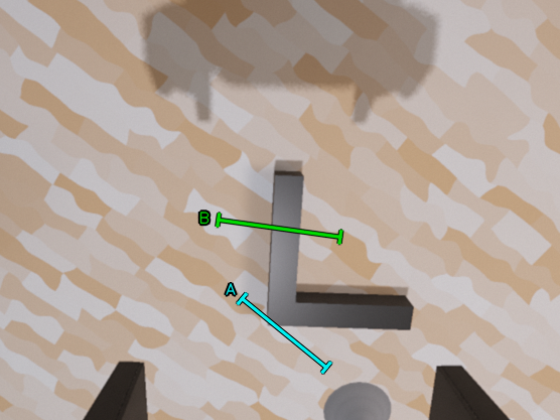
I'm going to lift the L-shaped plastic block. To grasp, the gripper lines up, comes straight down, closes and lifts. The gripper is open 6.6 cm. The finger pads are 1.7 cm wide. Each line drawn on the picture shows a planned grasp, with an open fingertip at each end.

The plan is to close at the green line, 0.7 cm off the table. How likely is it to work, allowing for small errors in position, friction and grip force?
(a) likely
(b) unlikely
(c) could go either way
a
